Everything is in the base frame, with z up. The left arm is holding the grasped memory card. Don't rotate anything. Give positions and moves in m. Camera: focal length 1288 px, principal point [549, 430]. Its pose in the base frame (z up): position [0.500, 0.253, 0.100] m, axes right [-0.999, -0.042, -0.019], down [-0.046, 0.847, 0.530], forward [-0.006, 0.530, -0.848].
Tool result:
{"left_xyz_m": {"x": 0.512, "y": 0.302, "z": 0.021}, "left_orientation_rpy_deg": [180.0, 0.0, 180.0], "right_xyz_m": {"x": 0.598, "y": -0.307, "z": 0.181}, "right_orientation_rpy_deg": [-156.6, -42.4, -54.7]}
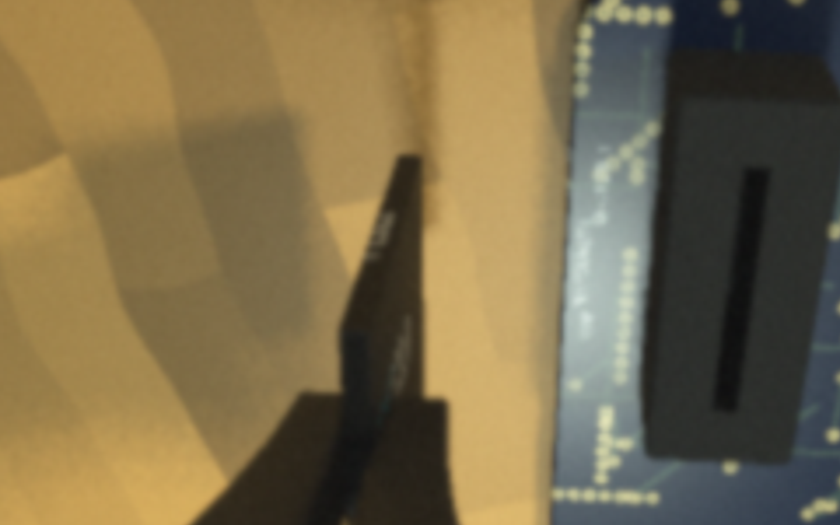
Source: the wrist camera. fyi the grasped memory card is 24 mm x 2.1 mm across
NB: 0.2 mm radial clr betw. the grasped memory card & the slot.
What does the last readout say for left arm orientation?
[180.0, 0.0, 180.0]
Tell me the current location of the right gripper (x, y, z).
{"x": 0.598, "y": -0.307, "z": 0.181}
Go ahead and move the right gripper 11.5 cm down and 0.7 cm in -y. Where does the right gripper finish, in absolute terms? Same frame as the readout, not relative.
{"x": 0.598, "y": -0.314, "z": 0.066}
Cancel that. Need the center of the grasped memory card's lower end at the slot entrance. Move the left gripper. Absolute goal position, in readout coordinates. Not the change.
{"x": 0.483, "y": 0.303, "z": 0.019}
